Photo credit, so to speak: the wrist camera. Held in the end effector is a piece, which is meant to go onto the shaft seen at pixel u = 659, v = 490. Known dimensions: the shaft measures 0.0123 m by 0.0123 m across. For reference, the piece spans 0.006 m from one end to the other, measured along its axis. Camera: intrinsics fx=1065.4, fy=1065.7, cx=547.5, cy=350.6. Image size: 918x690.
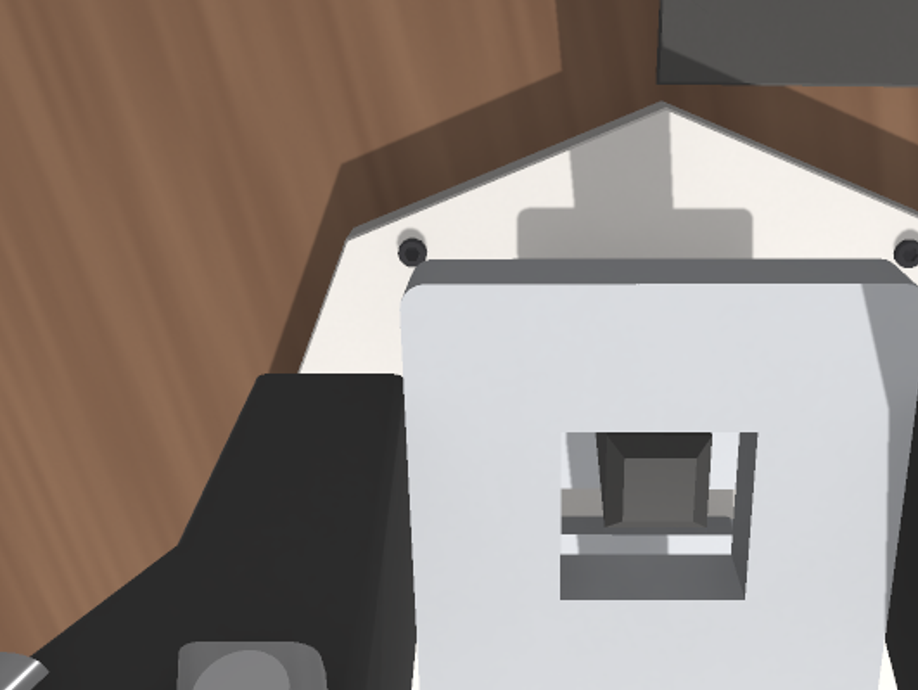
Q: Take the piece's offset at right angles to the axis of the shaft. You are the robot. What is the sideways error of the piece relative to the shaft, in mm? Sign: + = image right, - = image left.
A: -1 mm
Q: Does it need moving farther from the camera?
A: Yes.
